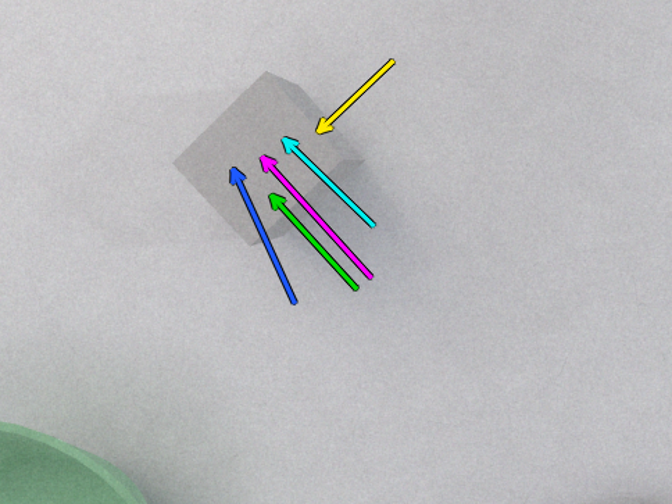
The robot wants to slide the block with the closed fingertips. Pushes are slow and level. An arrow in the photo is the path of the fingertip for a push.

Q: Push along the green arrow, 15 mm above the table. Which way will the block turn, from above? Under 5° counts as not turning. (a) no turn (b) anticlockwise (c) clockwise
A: c
